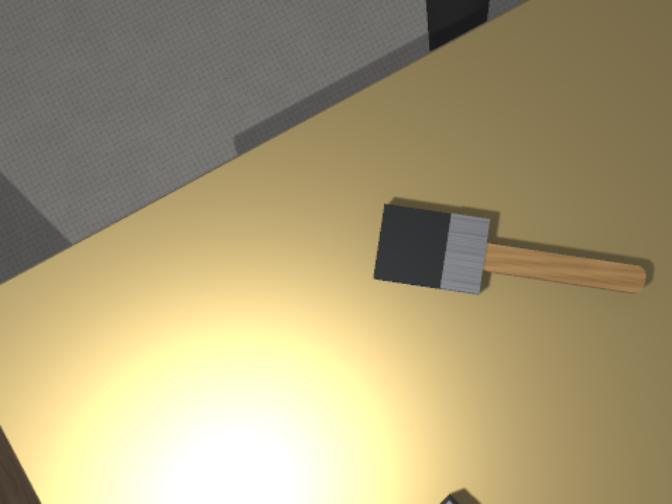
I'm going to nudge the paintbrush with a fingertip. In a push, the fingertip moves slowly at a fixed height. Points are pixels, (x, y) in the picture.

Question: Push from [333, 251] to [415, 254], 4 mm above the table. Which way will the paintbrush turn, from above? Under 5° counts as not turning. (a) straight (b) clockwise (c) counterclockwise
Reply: a

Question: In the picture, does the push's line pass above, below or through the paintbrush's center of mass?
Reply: Through it

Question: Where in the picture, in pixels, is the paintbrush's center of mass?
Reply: [482, 257]

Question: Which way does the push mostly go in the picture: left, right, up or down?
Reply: right
